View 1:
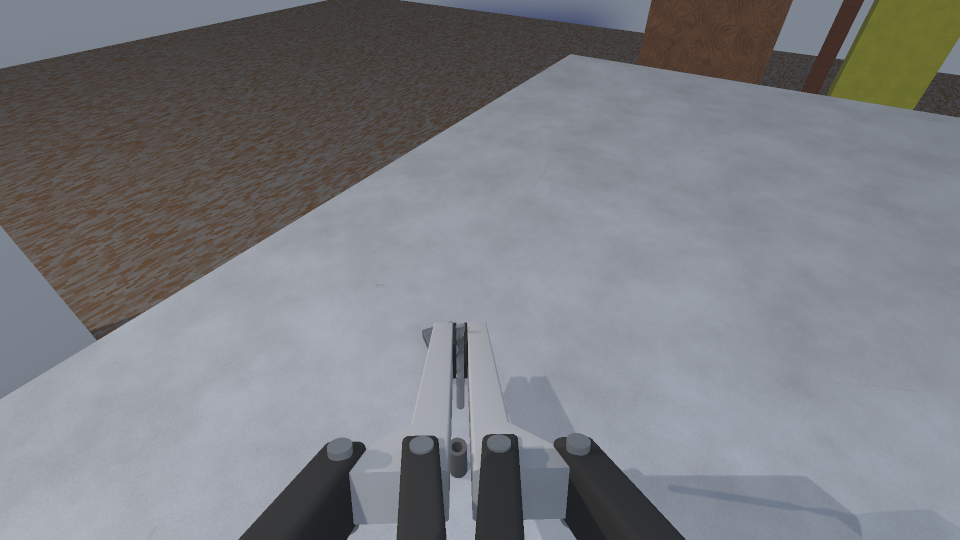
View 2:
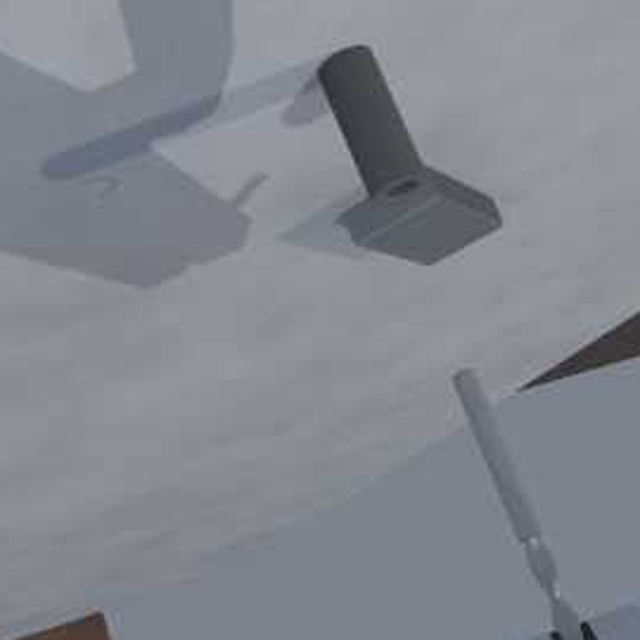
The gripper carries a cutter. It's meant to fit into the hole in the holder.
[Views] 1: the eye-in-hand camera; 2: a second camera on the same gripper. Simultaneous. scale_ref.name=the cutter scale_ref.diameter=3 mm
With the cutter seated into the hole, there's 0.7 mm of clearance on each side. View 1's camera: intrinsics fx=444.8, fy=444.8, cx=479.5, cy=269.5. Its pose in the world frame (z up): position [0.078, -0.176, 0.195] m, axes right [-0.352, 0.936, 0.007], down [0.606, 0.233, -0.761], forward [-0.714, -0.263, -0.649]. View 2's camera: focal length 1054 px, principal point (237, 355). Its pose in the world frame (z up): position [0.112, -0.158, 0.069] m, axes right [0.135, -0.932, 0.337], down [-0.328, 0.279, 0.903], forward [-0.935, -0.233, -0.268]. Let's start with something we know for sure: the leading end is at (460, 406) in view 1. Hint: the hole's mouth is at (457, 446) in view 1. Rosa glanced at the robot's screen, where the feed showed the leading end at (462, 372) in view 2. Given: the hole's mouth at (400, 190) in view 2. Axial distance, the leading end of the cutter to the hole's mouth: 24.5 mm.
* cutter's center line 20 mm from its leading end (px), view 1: (460, 377)
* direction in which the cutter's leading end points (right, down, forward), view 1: [-0.03, 0.72, 0.70]
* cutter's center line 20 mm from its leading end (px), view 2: (524, 522)
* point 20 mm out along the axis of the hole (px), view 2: (461, 329)
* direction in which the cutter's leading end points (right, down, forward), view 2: [-0.30, -0.90, 0.33]
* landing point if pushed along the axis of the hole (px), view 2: (389, 204)
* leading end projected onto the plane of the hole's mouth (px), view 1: (461, 439)
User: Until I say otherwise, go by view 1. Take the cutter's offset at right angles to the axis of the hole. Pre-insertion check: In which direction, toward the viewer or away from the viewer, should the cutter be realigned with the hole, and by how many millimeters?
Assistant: Toward the viewer, 3 mm
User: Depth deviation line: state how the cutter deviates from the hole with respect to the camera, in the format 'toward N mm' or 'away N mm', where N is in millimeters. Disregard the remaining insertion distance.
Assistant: away 3 mm
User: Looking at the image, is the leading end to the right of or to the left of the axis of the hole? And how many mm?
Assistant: 2 mm right
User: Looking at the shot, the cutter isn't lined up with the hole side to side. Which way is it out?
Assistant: Right
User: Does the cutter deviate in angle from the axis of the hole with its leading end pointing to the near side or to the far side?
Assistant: far side
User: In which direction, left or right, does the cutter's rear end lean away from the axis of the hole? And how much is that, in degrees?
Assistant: 1° right
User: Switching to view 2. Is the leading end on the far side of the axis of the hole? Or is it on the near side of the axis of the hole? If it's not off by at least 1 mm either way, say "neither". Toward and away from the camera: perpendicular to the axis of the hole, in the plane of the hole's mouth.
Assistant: far side
